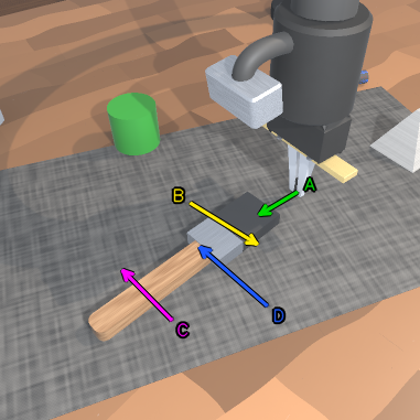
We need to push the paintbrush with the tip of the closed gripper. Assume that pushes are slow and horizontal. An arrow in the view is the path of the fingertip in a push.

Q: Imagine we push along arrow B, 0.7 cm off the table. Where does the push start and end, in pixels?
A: From (191, 203) to (256, 243)

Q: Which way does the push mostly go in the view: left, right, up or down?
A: right

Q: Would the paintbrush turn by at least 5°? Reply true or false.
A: true
